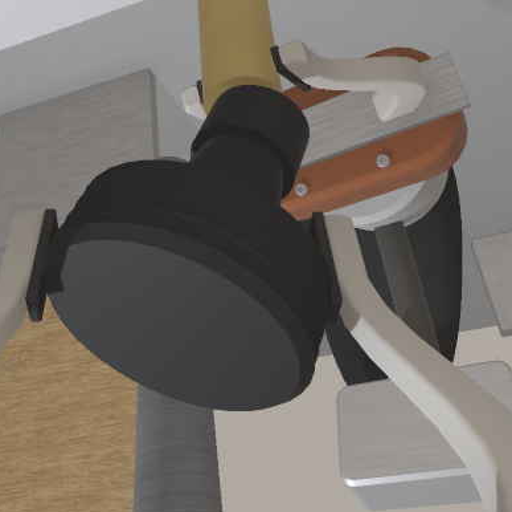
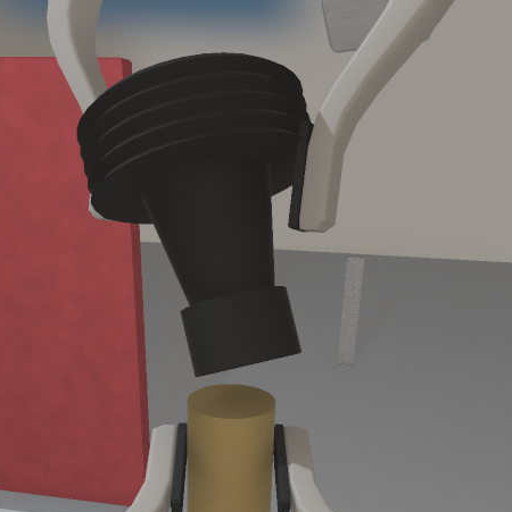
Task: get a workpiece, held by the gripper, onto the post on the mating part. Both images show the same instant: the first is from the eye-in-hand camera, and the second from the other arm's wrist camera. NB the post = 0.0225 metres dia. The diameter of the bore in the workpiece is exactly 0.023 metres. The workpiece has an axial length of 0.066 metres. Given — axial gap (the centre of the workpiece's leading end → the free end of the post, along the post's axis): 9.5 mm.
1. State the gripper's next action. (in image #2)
Tilt the workpiece's tail end 15° to the right and 19° toward the viewer, pivoting on its leading end. Move the workpiece 4.1 mm to the left. Then push it straight on.
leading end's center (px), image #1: [259, 125]
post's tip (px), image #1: [243, 104]
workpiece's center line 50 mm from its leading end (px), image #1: [194, 271]
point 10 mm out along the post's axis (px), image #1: [246, 132]
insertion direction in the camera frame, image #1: [-0.03, -0.78, 0.63]
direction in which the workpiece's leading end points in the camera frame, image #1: [0.35, -0.62, 0.70]
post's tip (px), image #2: [231, 400]
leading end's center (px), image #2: [248, 365]
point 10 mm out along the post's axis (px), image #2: [232, 363]
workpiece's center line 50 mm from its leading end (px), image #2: [203, 173]
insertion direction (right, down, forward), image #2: [-0.03, 0.96, 0.28]
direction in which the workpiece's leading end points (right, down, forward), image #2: [0.23, 0.97, -0.06]
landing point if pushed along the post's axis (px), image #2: [247, 400]
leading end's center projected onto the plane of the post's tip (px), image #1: [256, 98]
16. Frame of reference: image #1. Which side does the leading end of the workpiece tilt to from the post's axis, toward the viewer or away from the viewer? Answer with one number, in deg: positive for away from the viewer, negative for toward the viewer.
13
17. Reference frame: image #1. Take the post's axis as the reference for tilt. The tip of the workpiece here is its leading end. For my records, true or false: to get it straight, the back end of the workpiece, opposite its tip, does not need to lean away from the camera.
False
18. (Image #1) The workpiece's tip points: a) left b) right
b
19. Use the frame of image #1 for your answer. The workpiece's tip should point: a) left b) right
a
